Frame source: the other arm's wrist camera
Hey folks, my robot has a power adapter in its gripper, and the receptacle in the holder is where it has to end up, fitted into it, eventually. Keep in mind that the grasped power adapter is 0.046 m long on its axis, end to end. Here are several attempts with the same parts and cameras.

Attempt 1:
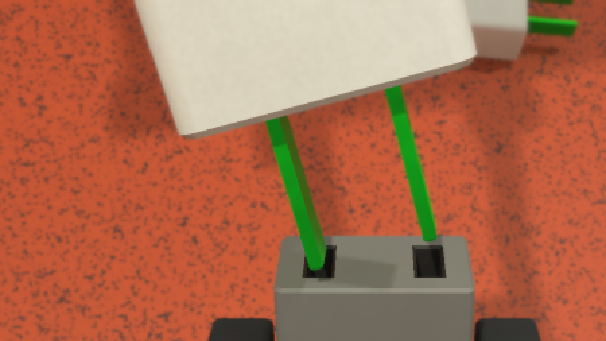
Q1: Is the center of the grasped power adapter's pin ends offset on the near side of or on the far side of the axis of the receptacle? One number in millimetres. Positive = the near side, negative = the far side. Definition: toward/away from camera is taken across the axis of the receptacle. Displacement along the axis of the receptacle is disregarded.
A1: 5.2
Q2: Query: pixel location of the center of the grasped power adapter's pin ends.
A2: (374, 247)
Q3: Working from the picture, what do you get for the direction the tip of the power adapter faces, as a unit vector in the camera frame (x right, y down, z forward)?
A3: [0.26, 0.89, 0.39]

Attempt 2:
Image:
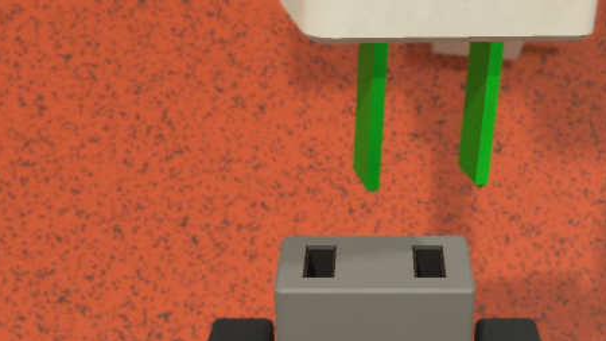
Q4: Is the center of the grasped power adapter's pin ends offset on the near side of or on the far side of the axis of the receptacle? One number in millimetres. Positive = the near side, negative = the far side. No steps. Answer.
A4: -2.4
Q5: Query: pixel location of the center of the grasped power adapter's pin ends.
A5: (419, 179)
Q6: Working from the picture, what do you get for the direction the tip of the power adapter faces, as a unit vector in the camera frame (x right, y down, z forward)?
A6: [-0.06, 0.86, 0.51]

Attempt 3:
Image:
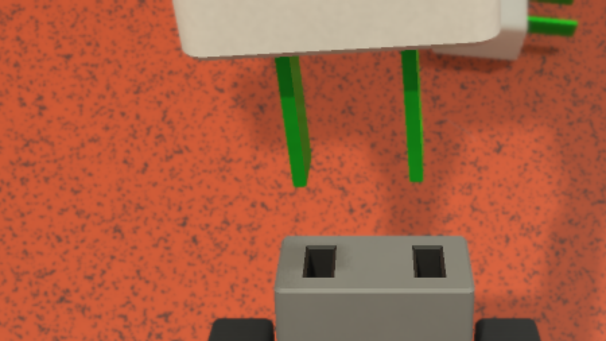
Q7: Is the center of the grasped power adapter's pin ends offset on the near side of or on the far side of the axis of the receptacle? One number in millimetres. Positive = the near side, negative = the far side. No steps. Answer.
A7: 0.5
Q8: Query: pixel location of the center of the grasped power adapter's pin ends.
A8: (359, 171)
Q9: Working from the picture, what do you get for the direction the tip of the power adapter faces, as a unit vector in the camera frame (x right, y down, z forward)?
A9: [0.08, 0.75, 0.65]

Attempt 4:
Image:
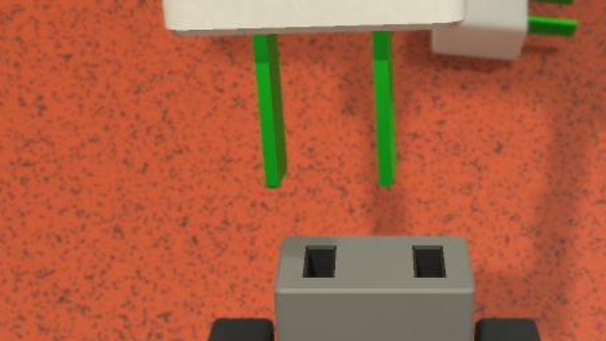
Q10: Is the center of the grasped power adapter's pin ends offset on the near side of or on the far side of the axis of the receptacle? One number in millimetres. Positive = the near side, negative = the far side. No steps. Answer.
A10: -2.1
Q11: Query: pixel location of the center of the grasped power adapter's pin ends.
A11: (332, 180)
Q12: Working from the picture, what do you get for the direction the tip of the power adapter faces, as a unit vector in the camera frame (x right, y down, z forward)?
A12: [0.04, 0.89, 0.45]
